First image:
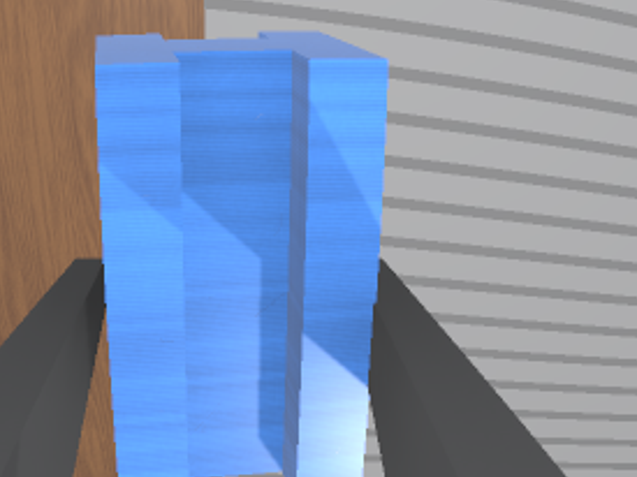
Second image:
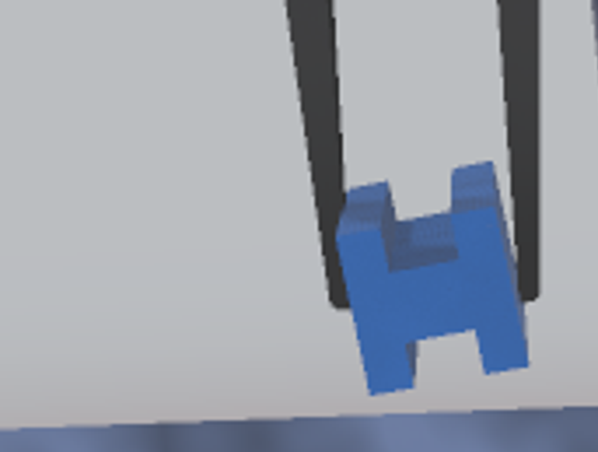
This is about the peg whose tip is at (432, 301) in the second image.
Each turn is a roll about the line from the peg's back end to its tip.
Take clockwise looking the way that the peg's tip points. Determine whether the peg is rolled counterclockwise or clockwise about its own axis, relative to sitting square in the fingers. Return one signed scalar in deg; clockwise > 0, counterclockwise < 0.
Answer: +8

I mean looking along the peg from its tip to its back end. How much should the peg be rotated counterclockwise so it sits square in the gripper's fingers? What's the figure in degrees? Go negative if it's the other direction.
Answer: -8

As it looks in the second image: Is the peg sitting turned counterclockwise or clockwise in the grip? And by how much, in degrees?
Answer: Counterclockwise, 8°
